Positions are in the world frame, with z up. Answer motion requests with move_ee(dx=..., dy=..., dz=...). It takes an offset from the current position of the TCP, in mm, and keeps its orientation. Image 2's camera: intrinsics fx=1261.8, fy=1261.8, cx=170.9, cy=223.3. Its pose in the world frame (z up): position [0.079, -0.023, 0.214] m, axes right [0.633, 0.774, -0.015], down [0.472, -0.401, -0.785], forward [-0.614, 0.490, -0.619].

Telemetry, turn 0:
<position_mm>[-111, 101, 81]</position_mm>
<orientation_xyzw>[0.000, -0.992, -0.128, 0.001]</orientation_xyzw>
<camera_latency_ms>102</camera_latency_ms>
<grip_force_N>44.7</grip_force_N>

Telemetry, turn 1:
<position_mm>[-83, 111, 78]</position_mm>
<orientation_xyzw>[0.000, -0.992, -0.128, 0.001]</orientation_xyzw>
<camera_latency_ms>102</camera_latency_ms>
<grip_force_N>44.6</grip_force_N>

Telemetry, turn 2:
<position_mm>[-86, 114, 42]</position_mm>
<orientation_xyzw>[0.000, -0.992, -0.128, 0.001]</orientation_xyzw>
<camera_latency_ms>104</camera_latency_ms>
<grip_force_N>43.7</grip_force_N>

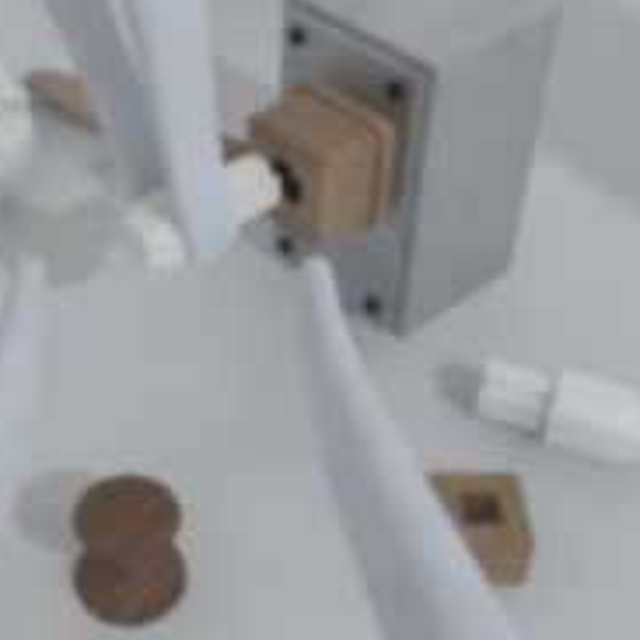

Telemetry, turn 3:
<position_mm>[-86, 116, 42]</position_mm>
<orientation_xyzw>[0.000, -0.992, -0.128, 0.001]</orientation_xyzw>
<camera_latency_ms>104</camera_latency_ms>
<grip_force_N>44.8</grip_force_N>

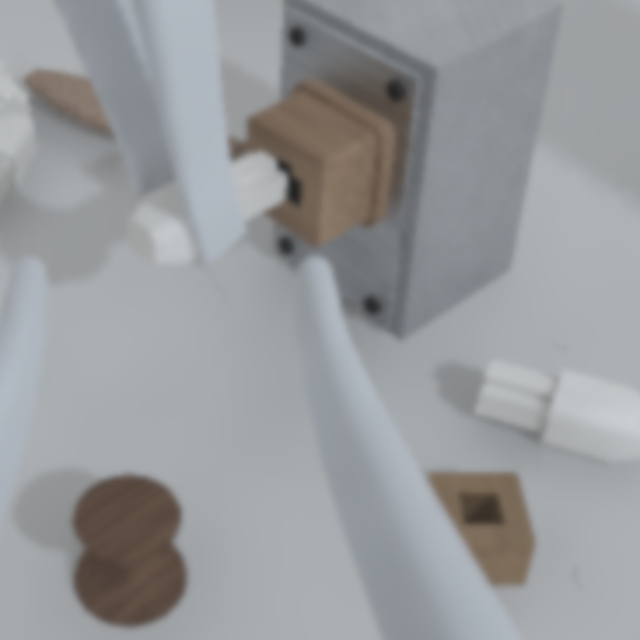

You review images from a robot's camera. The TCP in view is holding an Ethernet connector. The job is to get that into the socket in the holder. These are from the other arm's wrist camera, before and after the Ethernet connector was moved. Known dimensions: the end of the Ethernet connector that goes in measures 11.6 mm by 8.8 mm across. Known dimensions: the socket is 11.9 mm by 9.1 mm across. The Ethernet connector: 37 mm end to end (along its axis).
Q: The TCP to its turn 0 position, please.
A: move_ee(dx=-25, dy=-15, dz=39)
